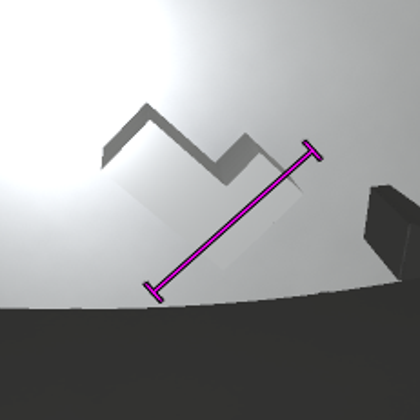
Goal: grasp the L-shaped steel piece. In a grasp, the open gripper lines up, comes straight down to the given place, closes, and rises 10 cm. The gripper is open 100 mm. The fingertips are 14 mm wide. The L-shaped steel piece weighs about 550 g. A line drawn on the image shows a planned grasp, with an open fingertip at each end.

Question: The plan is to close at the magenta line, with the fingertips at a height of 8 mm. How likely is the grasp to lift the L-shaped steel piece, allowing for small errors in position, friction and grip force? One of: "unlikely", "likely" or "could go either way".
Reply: likely
